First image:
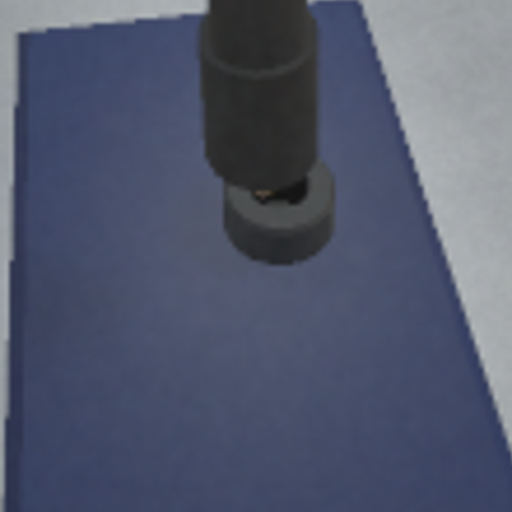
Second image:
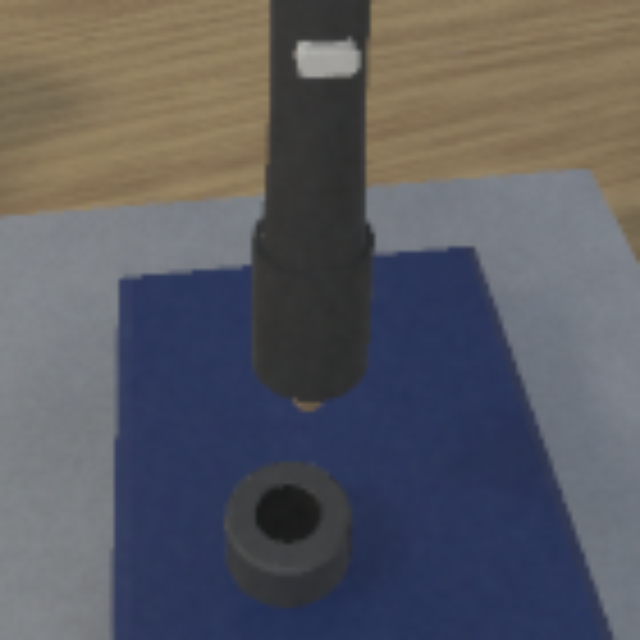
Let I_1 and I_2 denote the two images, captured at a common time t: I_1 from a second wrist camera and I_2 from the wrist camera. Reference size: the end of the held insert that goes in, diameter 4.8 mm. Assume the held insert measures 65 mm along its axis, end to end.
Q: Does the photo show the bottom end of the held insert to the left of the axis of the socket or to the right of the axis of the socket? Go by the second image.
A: right
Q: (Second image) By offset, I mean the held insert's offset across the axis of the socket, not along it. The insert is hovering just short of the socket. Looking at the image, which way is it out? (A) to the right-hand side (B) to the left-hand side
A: A
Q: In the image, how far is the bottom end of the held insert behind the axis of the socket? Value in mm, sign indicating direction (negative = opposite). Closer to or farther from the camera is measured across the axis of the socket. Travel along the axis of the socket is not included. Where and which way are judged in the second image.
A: 5.8
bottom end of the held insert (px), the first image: (263, 187)
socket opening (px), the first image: (279, 184)
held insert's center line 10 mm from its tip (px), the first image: (260, 102)
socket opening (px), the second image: (288, 511)
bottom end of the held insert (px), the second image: (308, 403)
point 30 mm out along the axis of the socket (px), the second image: (288, 223)
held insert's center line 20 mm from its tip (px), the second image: (314, 212)
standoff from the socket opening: 5.9 mm
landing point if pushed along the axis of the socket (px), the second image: (307, 453)
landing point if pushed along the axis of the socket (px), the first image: (263, 236)
